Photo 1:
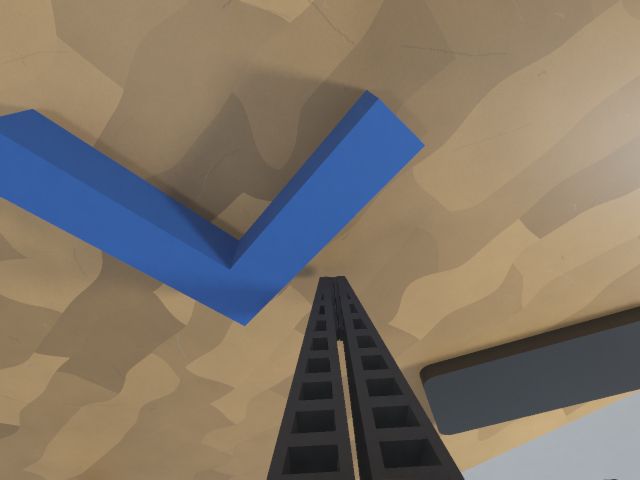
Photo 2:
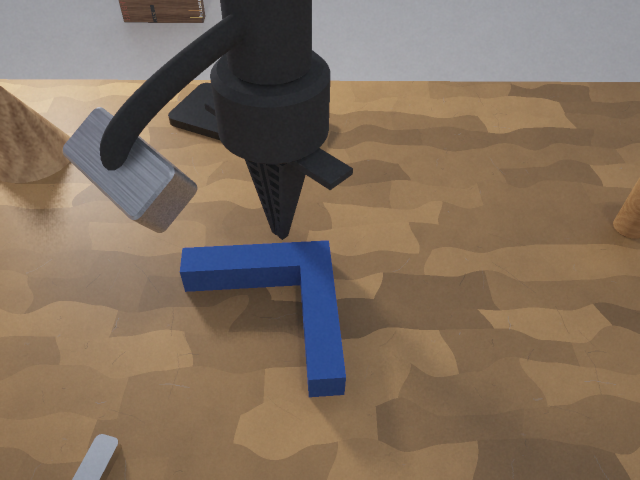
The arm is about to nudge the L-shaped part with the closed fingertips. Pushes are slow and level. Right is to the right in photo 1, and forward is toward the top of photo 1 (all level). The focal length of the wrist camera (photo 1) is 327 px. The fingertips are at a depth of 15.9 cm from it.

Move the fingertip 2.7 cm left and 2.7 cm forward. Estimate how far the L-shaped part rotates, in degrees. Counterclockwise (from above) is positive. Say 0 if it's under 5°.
0

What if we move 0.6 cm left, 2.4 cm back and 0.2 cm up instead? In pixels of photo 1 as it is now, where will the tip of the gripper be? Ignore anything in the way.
[320, 320]

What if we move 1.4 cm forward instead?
[332, 258]

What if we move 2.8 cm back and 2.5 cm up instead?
[335, 361]
